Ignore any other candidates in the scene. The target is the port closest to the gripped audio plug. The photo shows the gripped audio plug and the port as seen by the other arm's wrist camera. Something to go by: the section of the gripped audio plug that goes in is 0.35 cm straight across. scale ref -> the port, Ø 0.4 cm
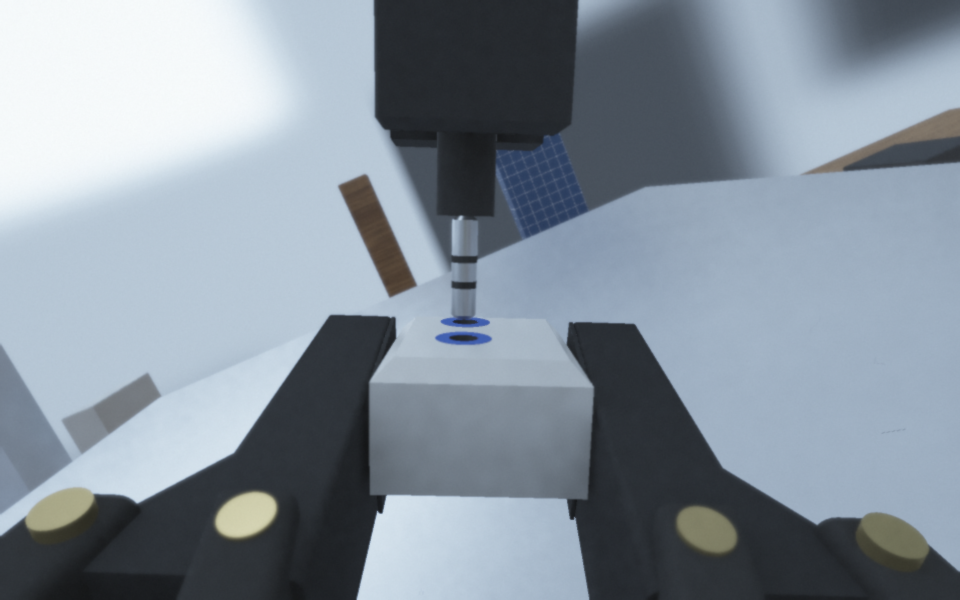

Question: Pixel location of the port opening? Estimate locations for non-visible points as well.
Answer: (463, 338)
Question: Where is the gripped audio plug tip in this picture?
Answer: (463, 317)
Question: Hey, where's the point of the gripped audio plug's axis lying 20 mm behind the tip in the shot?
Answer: (466, 170)
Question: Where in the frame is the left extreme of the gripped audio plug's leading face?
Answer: (454, 317)
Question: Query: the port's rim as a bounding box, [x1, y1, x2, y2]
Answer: [448, 334, 478, 341]
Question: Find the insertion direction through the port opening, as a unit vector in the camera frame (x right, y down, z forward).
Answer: [-0.02, 0.99, 0.15]
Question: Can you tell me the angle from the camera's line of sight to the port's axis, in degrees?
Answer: 77°
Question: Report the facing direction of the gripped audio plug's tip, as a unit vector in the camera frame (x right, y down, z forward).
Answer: [-0.02, 0.99, 0.14]
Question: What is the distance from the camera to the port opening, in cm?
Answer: 7.5 cm
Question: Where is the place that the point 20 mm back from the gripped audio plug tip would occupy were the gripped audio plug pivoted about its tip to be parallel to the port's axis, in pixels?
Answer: (466, 170)
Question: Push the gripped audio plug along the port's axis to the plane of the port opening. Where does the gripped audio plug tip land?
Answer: (462, 333)
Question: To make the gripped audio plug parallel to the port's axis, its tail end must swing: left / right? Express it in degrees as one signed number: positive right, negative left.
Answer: 0
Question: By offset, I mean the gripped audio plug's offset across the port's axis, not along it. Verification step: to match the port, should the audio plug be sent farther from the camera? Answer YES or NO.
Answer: NO
